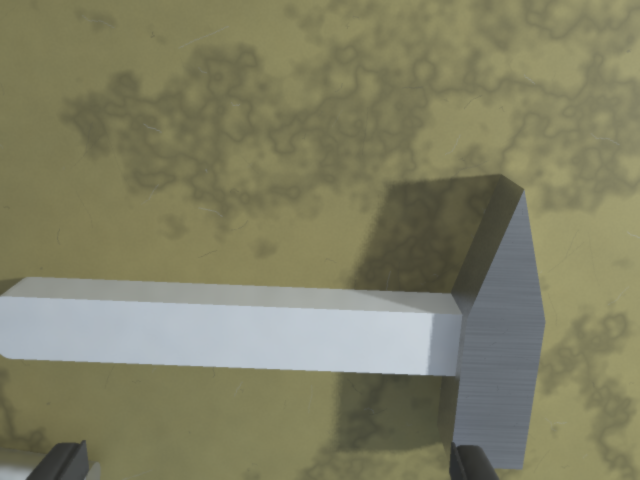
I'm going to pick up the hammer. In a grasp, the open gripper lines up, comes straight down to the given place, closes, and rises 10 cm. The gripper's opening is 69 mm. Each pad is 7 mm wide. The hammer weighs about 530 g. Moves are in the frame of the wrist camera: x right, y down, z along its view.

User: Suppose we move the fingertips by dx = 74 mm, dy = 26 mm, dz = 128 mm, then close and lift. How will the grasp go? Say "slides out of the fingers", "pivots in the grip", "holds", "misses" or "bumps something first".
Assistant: holds

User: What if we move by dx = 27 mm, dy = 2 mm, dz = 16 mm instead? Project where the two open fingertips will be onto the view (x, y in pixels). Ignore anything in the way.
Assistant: (240, 436) and (558, 438)

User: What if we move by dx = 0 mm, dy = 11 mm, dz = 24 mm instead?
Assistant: (127, 467) and (427, 469)

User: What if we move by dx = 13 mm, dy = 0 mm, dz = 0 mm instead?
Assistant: (158, 454) and (520, 457)

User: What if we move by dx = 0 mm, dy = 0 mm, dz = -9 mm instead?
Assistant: (68, 472) and (460, 475)
